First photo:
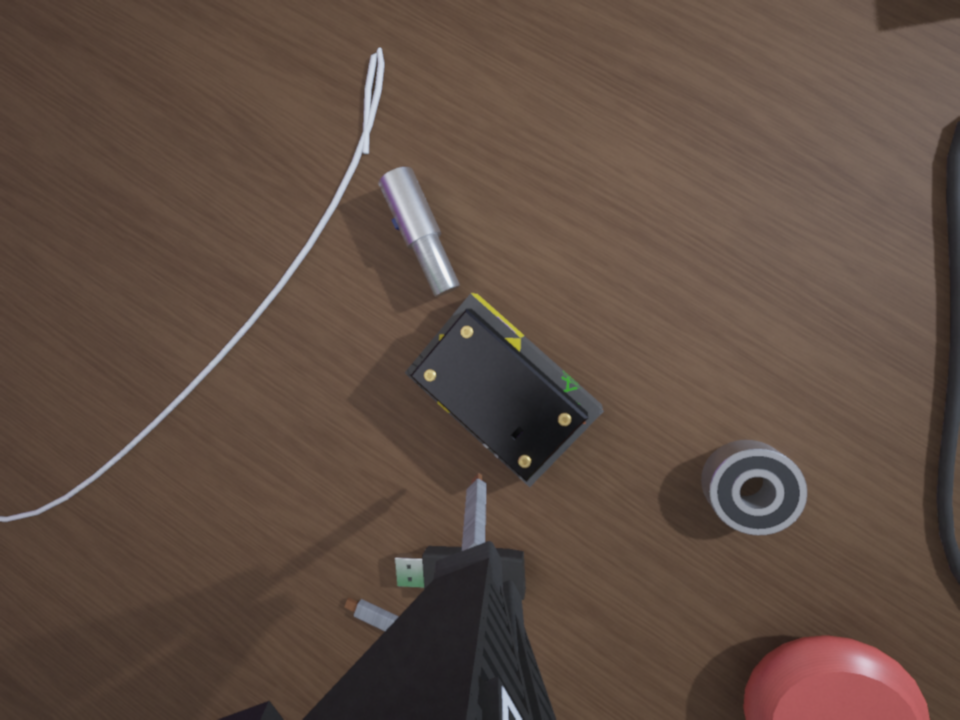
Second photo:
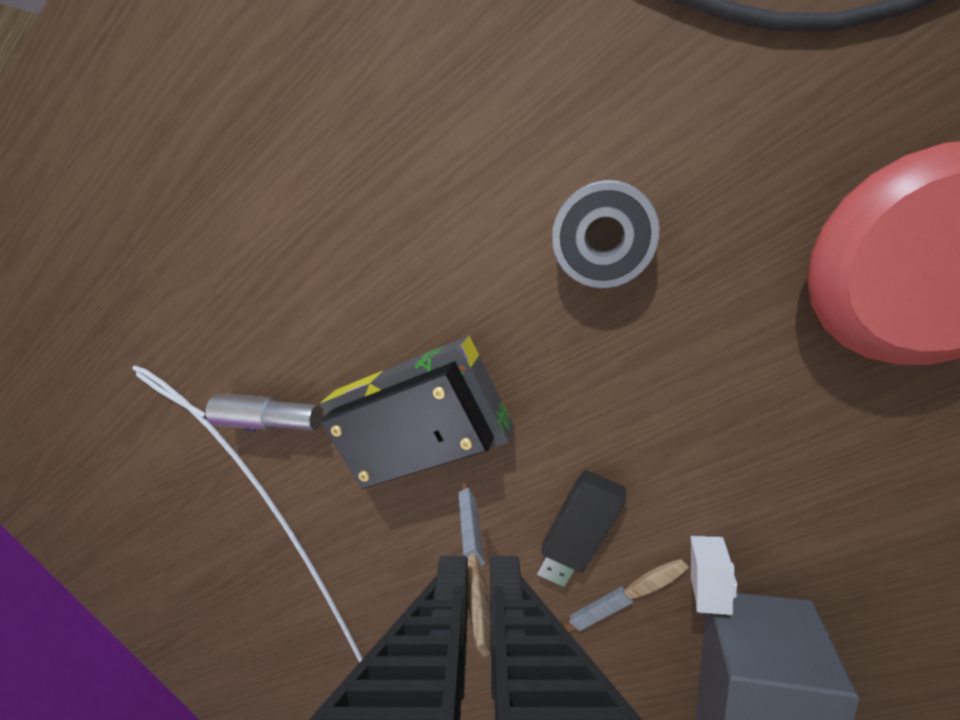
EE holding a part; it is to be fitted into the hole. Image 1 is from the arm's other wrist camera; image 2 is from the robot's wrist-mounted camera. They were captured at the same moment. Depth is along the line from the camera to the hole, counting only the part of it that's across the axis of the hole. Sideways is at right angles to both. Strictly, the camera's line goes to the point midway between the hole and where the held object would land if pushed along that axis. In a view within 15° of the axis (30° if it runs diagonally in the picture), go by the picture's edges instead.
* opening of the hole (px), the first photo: (516, 433)
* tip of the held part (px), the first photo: (476, 477)
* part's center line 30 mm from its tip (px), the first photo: (473, 542)
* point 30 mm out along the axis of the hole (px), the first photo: (504, 461)
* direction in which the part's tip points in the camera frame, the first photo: [0.02, -0.39, 0.92]
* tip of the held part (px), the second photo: (466, 487)
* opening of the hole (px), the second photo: (438, 436)
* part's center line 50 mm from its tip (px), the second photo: (479, 606)
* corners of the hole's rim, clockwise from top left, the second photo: (433, 431), (438, 430), (444, 440), (438, 442)
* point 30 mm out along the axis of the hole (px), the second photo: (405, 490)
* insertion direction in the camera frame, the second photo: [0.22, -0.36, 0.90]
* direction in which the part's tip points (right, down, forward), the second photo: [-0.10, -0.33, 0.94]
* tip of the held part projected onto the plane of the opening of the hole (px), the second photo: (467, 486)
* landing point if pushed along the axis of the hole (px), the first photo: (477, 476)
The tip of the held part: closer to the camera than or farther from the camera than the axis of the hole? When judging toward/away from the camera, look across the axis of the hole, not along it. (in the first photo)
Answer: farther
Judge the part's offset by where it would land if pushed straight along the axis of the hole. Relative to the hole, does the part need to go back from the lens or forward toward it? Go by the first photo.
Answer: Forward toward the lens, 20.5 mm.
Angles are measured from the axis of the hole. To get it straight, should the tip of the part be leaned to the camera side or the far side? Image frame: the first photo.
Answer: Lean it 10.9° to the far side.
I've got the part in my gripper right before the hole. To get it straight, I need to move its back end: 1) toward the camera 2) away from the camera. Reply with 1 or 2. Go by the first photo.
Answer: 1
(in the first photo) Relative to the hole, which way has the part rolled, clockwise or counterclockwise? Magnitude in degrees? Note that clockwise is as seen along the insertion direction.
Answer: counterclockwise, 0.6°
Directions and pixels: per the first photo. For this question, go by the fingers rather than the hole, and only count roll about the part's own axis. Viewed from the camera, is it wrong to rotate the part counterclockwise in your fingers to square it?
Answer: Yes
